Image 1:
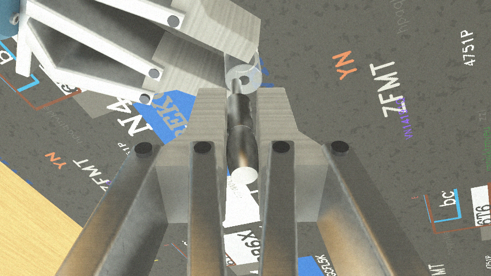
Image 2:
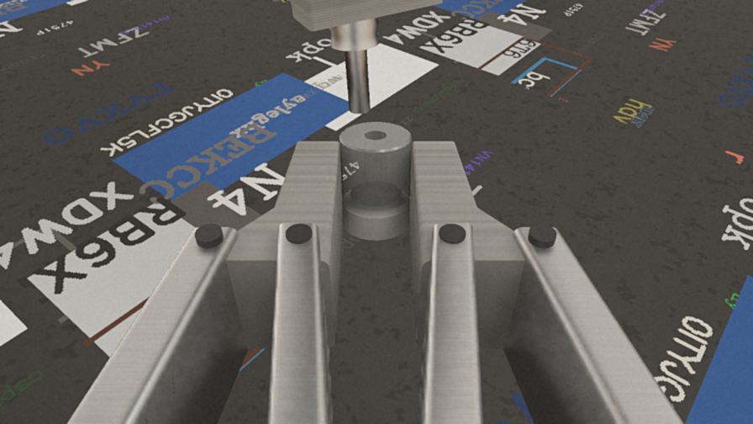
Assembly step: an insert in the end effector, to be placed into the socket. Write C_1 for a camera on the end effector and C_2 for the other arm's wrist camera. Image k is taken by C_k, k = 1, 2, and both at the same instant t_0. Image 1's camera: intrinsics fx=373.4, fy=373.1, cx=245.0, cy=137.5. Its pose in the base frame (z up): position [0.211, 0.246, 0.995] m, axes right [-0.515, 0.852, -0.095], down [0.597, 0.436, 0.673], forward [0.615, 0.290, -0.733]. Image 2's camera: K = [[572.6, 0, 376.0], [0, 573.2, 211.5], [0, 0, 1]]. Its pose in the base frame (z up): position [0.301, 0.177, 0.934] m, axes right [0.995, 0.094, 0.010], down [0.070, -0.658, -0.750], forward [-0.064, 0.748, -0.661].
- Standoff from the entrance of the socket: 7.9 mm
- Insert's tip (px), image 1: x=235, y=82
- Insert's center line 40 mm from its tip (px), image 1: x=242, y=155
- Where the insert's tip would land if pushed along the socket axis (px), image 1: x=234, y=70
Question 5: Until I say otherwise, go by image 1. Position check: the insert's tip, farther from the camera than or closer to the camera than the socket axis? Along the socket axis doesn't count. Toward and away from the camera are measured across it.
Closer
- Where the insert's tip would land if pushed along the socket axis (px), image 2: x=360, y=146
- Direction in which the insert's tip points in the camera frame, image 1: [-0.07, -0.68, 0.73]
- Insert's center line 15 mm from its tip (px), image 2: x=354, y=34
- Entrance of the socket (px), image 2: x=375, y=135
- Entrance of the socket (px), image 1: x=243, y=80
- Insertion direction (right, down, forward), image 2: [0.01, 0.85, 0.52]
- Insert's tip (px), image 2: x=359, y=110
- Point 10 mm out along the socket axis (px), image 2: x=375, y=90
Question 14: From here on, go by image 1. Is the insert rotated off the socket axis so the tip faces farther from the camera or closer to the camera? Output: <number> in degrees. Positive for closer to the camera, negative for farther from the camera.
-2.8
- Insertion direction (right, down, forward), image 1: [-0.07, -0.72, 0.69]
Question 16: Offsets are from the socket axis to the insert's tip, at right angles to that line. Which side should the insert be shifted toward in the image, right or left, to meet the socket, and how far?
Right, 3.3 mm
